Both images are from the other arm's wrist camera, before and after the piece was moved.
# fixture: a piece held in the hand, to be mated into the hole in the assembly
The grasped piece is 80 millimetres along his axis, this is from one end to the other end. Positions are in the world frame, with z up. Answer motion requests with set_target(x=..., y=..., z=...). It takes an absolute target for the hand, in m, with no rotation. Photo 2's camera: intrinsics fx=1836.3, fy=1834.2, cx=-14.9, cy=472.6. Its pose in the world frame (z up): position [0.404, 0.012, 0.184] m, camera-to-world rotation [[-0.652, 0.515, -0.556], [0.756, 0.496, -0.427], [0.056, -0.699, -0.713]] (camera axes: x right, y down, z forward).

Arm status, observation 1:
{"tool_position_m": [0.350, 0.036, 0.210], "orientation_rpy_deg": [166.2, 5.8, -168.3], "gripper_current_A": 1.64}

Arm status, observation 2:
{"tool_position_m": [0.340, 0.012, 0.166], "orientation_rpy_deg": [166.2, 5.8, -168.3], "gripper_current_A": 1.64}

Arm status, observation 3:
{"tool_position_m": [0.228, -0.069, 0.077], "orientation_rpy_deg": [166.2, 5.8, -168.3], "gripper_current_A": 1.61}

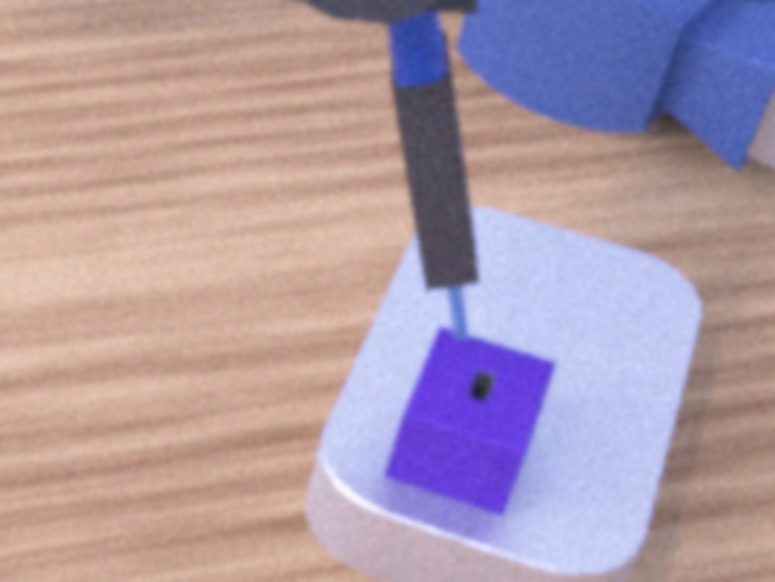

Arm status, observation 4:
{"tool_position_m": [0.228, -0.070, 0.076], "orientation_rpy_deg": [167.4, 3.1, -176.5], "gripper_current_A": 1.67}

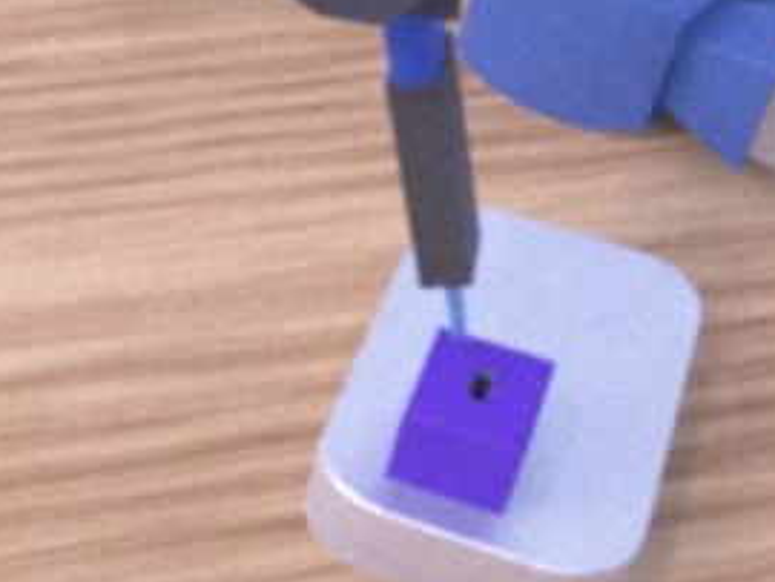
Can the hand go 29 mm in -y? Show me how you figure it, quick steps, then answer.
Now at [0.228, -0.070, 0.076]
Move by [0.000, -0.029, 0.000]
x: 0.228 + 0.000 = 0.228
y: -0.070 - 0.029 = -0.099
z: 0.076 + 0.000 = 0.076
=> set_target(x=0.228, y=-0.099, z=0.076)
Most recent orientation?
[167.4, 3.1, -176.5]
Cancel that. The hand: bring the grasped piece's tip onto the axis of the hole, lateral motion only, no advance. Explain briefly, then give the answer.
Now at [0.228, -0.070, 0.076]
Move by [0.005, 0.007, 0.000]
x: 0.228 + 0.005 = 0.233
y: -0.070 + 0.007 = -0.063
z: 0.076 + 0.000 = 0.076
=> set_target(x=0.233, y=-0.063, z=0.076)
